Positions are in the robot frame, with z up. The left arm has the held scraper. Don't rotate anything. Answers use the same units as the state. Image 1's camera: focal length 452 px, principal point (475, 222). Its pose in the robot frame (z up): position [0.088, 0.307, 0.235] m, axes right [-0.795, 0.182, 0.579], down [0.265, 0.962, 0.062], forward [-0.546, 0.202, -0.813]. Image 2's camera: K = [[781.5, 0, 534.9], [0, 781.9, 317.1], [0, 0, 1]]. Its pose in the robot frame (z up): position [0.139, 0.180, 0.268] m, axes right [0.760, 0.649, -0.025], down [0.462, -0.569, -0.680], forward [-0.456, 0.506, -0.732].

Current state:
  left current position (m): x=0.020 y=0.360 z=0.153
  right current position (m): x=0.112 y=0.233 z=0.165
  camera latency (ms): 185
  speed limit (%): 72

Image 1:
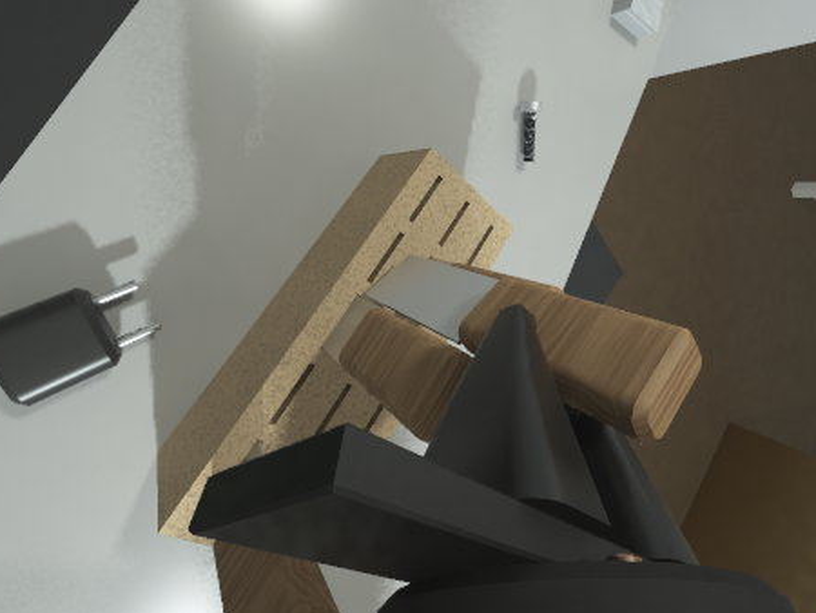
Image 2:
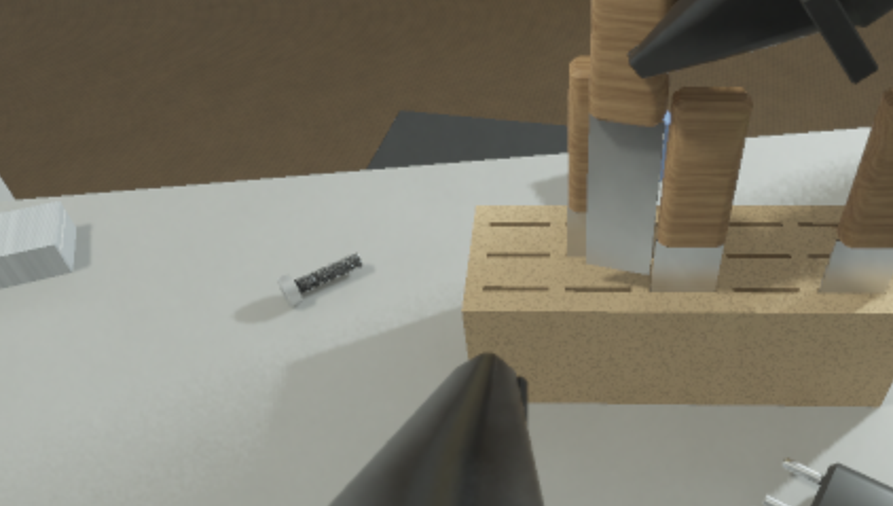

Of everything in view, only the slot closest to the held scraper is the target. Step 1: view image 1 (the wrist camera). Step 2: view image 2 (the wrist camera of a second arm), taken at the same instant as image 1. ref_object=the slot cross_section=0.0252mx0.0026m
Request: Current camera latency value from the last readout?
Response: 185 ms
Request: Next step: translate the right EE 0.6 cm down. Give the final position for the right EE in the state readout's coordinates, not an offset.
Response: x=0.112 y=0.233 z=0.159
